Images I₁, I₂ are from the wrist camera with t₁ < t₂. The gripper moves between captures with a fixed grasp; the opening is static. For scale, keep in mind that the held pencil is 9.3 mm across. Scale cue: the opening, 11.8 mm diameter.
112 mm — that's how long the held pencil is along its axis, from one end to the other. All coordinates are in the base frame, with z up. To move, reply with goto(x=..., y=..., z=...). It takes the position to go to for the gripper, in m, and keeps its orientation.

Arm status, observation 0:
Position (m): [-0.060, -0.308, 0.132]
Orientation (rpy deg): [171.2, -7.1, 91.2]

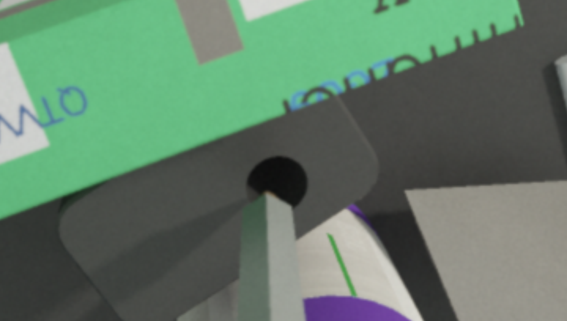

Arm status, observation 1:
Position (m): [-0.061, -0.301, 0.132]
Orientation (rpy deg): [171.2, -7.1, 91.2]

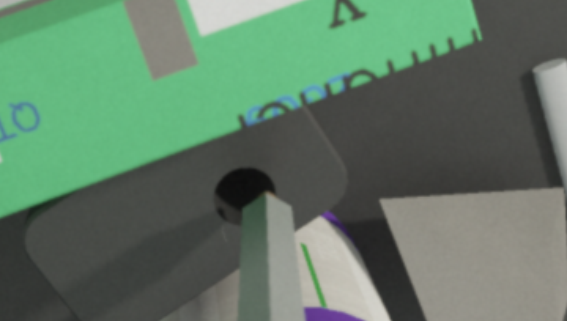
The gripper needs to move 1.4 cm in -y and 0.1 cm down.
goto(x=-0.061, y=-0.315, z=0.131)
